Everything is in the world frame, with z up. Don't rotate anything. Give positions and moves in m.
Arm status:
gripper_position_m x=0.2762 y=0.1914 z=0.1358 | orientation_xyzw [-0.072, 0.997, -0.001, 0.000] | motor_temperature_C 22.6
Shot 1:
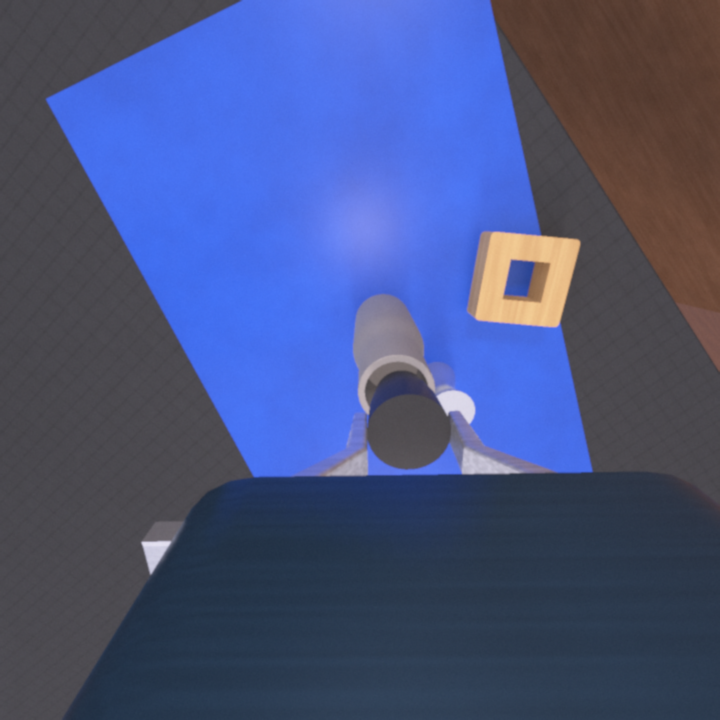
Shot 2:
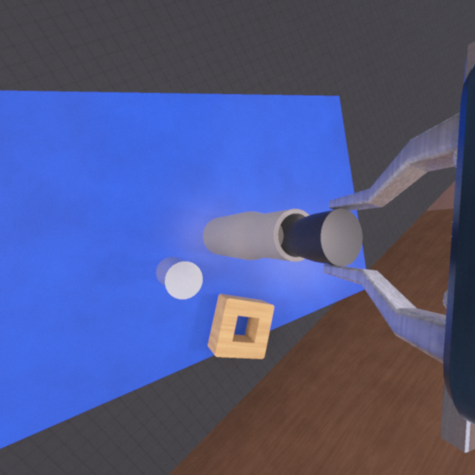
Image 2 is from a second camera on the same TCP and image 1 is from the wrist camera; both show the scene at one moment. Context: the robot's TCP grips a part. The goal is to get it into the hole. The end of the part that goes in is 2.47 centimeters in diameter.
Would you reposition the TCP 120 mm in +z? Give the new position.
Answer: x=0.2762 y=0.1914 z=0.2558
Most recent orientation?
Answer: [-0.072, 0.997, -0.001, 0.000]
